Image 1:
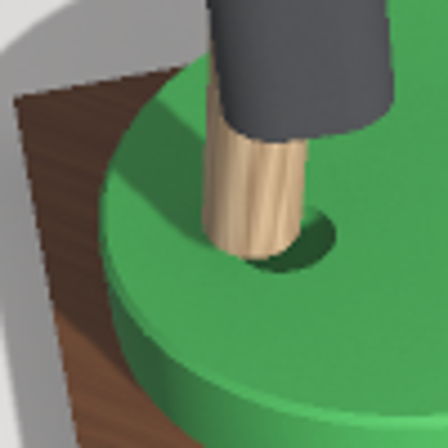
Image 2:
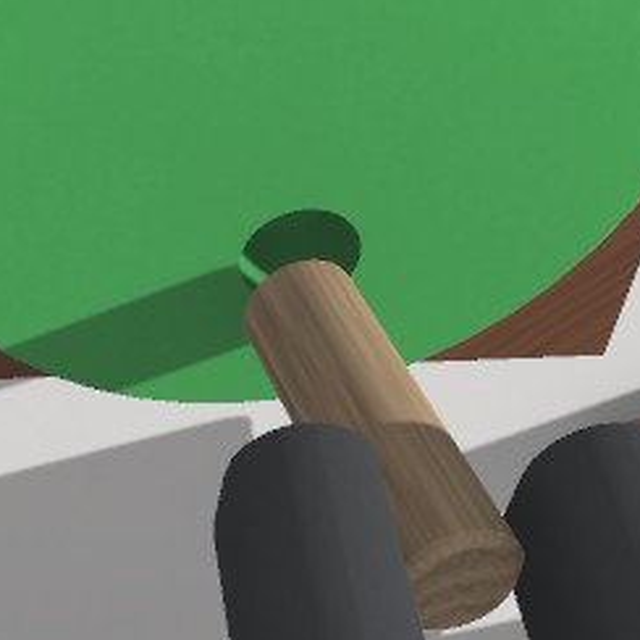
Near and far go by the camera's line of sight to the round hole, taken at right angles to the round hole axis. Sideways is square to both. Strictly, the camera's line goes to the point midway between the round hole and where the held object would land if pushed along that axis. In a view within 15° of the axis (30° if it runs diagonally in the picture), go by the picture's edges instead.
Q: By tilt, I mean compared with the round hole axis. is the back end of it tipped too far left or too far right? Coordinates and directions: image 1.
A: right
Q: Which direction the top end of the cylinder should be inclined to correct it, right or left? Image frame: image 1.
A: It should be inclined to the left.
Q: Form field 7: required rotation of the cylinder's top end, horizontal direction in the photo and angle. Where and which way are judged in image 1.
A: Left, 7°
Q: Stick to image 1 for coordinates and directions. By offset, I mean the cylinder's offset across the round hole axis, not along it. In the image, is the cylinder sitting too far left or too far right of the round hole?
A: Left
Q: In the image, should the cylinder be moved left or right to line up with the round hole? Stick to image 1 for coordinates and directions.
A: Right
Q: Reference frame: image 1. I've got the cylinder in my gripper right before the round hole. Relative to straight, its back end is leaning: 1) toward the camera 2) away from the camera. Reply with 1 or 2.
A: 1
